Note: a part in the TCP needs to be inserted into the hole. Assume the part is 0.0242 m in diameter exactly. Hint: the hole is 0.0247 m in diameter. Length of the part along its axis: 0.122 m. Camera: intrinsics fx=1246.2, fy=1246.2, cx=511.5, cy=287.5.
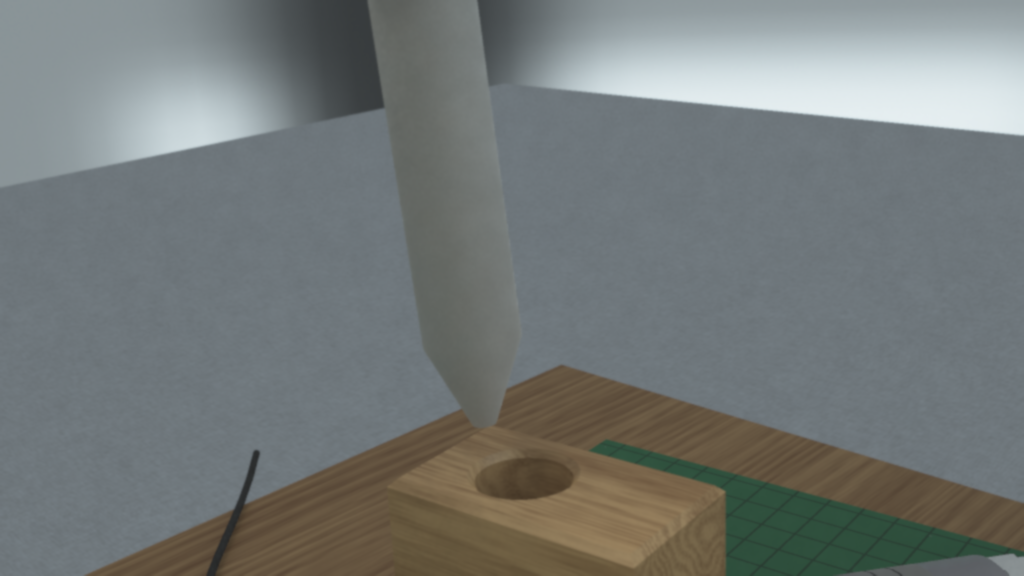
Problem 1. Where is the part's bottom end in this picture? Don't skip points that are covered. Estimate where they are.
(484,422)
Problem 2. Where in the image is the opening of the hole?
(523,473)
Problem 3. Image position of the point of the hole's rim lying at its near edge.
(525,496)
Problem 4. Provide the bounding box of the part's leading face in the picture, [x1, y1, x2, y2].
[472, 418, 496, 427]
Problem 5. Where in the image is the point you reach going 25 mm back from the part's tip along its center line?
(470,327)
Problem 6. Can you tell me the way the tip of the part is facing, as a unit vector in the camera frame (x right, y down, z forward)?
[0.13, 0.95, 0.28]
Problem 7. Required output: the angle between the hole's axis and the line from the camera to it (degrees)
64
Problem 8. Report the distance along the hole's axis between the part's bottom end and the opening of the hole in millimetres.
12.7 mm
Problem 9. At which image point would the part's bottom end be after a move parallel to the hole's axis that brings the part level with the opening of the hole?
(487,469)
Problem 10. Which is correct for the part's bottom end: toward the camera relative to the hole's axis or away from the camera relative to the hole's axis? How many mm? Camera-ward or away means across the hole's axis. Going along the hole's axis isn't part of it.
3.3 mm away
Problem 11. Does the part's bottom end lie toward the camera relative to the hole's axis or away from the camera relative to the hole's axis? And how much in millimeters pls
3.3 mm away
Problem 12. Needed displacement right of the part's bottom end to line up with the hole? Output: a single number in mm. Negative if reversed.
8.9
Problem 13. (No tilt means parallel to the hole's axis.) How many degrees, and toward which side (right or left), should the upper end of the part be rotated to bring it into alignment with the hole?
5° to the right
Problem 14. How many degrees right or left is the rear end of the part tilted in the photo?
5° left.
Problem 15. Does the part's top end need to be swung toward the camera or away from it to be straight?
The top end needs to be swung toward the camera.
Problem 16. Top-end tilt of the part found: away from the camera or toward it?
The top end is tilted 2° away from the camera.
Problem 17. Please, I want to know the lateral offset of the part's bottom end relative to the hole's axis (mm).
9.5
